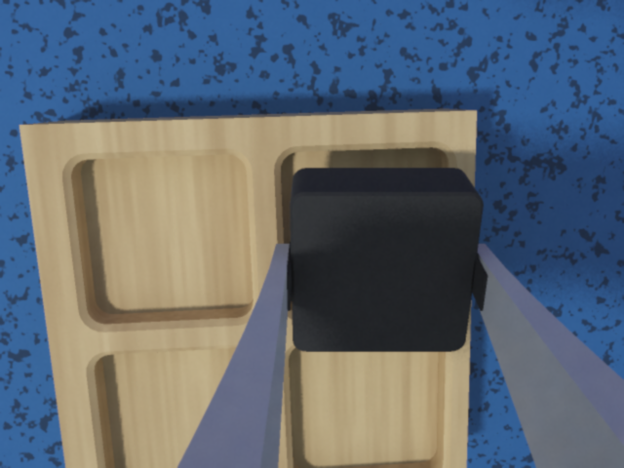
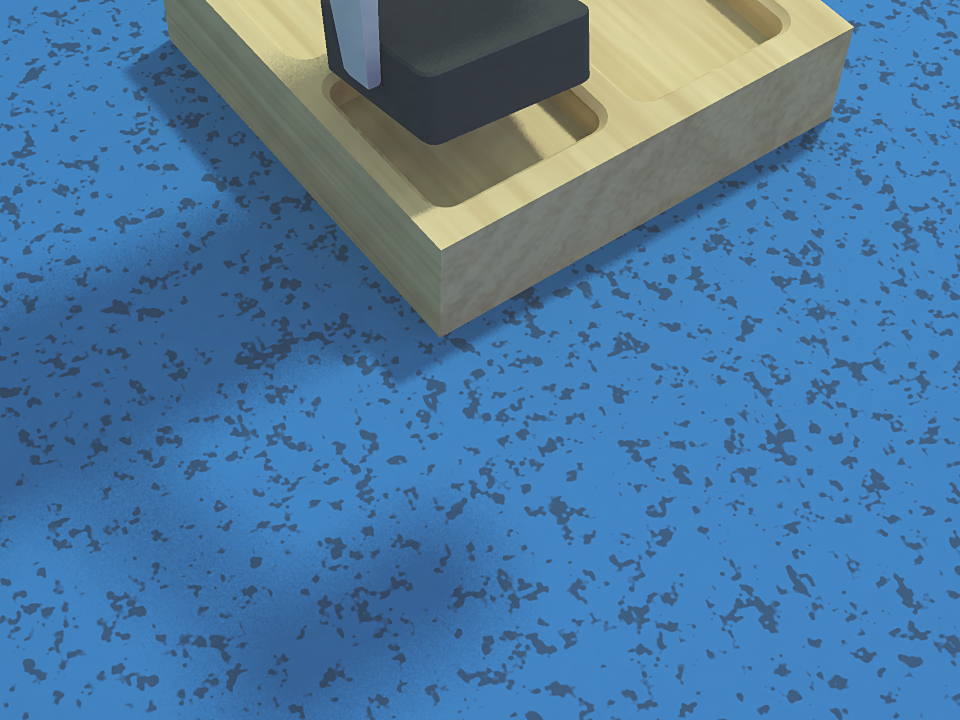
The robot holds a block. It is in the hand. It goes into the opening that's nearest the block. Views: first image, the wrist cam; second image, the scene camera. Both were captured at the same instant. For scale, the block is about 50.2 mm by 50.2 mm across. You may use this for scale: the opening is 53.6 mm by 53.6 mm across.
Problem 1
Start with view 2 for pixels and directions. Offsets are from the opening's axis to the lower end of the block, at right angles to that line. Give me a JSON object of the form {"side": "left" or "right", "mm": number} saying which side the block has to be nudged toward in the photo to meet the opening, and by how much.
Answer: {"side": "right", "mm": 2}

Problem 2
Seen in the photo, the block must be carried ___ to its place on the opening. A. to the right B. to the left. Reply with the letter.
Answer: A

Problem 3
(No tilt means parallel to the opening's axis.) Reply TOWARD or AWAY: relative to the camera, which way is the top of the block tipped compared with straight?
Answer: AWAY

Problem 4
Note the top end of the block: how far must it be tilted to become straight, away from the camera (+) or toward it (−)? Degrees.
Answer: -12.5°

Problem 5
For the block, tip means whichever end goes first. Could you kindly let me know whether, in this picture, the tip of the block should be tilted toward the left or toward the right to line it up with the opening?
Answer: The tip should be tilted toward the left.

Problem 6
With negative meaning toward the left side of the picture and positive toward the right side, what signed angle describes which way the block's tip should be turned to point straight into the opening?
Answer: -4.6°
